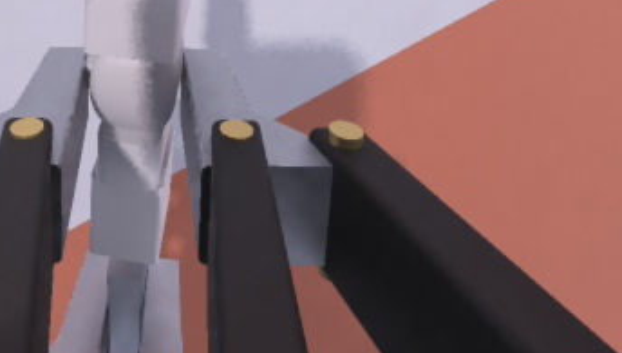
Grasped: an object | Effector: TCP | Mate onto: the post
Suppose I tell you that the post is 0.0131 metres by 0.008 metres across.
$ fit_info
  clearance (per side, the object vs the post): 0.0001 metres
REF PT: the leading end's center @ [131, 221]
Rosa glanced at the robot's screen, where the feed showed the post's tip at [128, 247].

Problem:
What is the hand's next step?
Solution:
Tilt the object's back end 2° left and 11° toward the camera, pivoting on its leading end. Turn it 4° counterclockwise, as seen from its back end. Shift the object 0.7 mm left and 2.5 mm away from the camera. Then slide it straight on.
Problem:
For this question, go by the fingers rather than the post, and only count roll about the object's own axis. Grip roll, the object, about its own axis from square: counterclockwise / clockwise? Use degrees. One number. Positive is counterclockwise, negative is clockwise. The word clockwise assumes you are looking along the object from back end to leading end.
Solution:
-10
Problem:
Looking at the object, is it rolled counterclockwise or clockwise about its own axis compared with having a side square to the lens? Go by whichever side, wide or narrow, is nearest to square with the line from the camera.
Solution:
Clockwise
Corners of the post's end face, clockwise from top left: [115, 218], [148, 222], [142, 280], [106, 275]
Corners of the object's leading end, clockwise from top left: [110, 183], [169, 193], [157, 267], [88, 253]
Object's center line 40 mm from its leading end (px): [140, 54]
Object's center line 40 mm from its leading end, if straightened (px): [132, 80]
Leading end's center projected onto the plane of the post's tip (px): [131, 258]
